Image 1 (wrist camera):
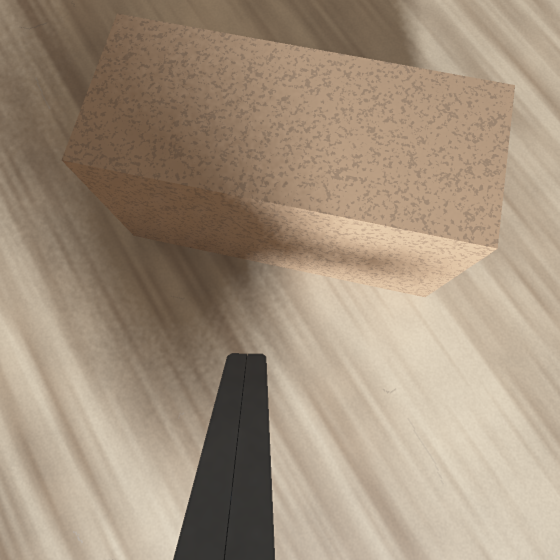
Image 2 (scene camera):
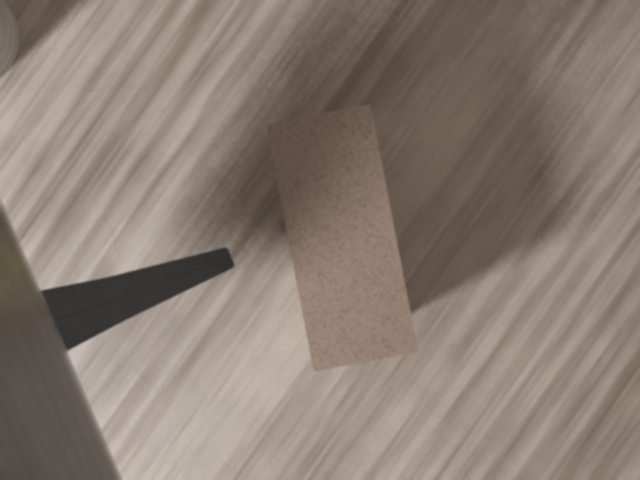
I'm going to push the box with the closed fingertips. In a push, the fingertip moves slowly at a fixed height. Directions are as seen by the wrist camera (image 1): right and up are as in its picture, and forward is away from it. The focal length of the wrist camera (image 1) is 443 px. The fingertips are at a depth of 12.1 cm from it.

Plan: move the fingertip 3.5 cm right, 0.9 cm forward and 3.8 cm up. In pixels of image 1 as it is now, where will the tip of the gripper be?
(369, 224)

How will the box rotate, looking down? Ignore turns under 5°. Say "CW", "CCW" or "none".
CCW

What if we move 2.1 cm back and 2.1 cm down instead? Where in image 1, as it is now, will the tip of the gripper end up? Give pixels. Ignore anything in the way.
(240, 468)
